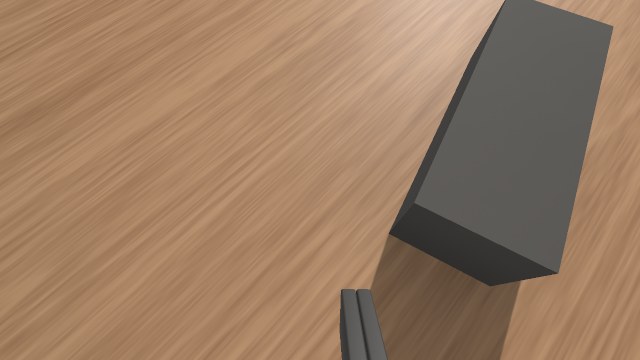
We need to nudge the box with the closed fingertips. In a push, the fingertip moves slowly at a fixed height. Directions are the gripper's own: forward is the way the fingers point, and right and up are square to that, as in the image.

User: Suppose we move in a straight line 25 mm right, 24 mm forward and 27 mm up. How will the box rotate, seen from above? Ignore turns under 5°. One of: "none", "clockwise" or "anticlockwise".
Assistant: none

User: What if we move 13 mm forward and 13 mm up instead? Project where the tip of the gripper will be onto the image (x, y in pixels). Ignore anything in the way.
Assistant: [351, 241]

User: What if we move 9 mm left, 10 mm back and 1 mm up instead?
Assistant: [323, 333]

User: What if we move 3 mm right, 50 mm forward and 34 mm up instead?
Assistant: [351, 151]

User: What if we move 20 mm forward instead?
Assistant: [347, 266]
